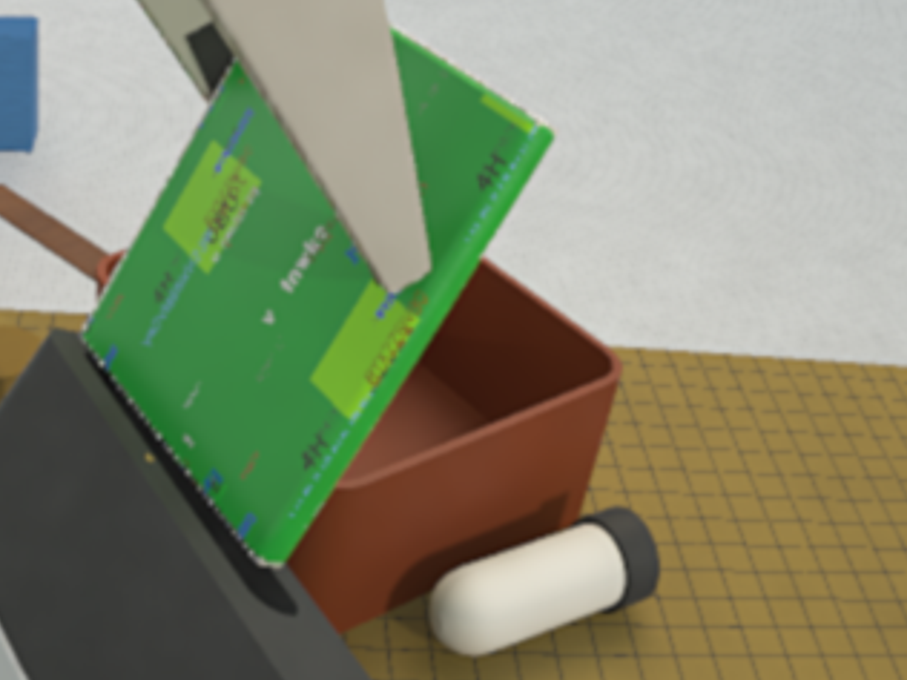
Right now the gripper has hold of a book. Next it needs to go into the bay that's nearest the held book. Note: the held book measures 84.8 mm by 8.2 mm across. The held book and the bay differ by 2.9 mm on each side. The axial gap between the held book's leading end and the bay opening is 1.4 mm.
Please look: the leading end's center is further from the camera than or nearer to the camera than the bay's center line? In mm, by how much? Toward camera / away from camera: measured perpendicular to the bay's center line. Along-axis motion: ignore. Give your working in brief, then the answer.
Leading end at (171, 442), bay at (182, 470)
Gap along the axis ≈ 1.4 mm
Pushed straight in, it lands at (167, 447)
Its miss has a component of 10.0 px further from the camera
Scale that way ≈ 1.46 px/mm
Offset = 10.0 / 1.46 = 6.8 mm
Answer: 6.8 mm further
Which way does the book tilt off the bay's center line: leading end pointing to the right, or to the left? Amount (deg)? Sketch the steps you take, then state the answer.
Leading end at (171, 442)
50 mm back along its center line: (290, 244)
If it were straight, that would be at (309, 255)
The difference has a component of 21.6 px to the left
At about 4.9 px/mm, that's 21.6 / 4.9 = 4.4 mm
Its rear end leans asin(4.4 / 50) = 5° that way, so its leading end points to the right
Answer: 5 deg right
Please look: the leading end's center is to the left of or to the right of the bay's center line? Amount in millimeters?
5.3 mm left
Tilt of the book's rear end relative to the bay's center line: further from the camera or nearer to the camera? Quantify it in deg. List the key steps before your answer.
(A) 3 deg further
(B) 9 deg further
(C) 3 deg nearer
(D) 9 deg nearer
If it were straight, the book would be seen about 72° from end-on
It's seen about 69° from end-on
Its rear end leans 72 - 69 = 3° nearer to the camera, so its leading end points further from the camera
Answer: C
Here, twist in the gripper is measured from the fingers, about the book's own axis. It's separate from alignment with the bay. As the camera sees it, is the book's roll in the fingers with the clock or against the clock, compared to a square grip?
against the clock
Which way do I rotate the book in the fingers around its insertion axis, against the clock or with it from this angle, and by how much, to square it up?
With the clock, 11°
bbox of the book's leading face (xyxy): [80, 338, 280, 566]
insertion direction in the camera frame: [-0.56, 0.78, 0.27]
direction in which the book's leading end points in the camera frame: [-0.48, 0.82, 0.32]
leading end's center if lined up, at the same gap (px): (185, 465)
